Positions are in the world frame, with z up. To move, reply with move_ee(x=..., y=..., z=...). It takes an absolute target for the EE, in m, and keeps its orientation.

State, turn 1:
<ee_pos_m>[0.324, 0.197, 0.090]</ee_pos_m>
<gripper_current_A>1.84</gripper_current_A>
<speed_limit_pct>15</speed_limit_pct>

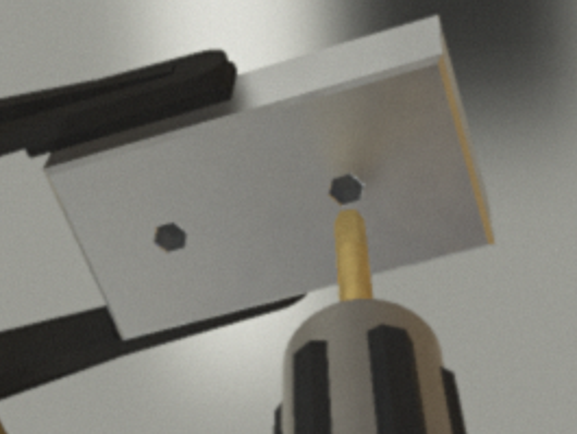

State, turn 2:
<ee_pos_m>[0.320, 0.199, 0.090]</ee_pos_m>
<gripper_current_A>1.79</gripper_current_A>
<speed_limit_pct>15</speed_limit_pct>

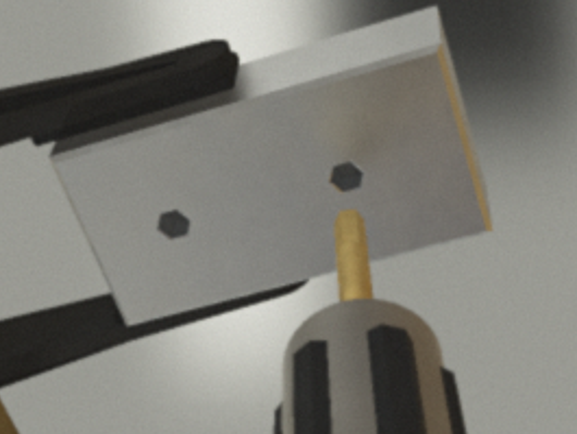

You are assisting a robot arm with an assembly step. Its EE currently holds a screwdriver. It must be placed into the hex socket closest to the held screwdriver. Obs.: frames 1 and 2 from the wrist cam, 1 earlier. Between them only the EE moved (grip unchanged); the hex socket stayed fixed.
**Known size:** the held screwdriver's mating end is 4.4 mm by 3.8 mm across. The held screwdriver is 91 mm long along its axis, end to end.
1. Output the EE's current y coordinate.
0.199
